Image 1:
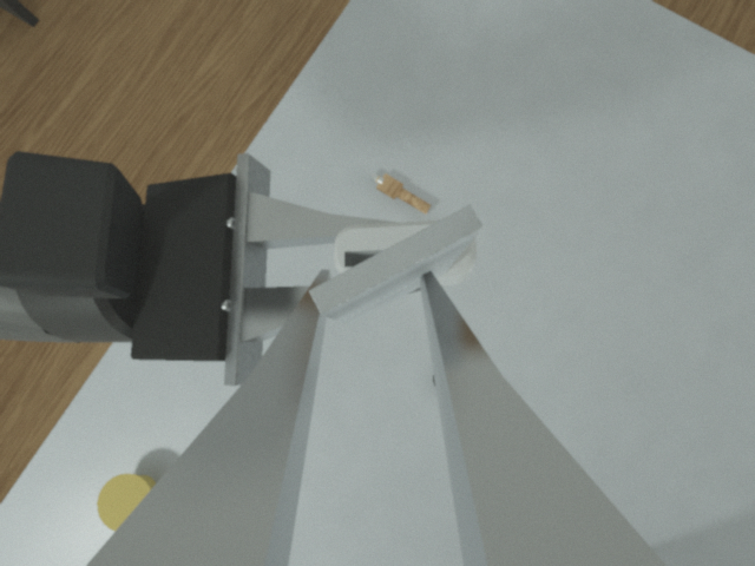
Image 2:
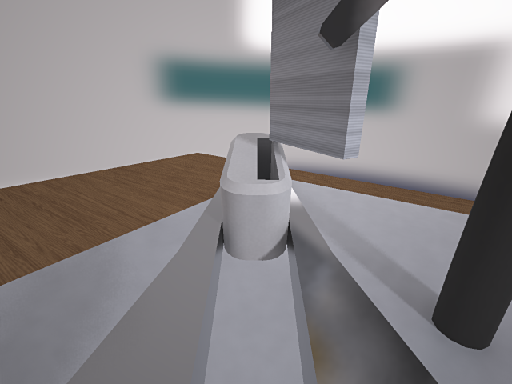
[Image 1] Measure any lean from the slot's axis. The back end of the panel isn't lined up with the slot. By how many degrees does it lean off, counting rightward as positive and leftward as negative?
+9°
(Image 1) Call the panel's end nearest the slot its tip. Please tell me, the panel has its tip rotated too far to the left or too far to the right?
Too far to the left.
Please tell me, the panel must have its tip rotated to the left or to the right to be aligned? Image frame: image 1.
To the right.
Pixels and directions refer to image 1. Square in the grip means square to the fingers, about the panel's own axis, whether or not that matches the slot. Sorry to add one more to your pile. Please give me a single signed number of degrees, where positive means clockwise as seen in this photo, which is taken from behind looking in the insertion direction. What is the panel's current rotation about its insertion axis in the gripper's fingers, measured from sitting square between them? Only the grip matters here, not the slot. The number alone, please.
-28
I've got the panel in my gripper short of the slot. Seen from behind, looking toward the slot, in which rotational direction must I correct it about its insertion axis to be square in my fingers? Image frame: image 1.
Clockwise
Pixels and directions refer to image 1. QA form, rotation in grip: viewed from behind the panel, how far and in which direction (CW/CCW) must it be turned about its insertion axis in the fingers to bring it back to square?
28° CW
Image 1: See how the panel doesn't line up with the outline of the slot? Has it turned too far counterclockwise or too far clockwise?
counterclockwise
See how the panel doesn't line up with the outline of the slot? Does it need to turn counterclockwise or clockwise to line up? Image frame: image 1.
clockwise
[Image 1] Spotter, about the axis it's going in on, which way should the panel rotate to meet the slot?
Clockwise
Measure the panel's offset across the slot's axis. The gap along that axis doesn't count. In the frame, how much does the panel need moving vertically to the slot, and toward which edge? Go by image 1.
12.2 mm, toward the top edge
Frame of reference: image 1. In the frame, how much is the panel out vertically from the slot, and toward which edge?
12.2 mm, toward the bottom edge
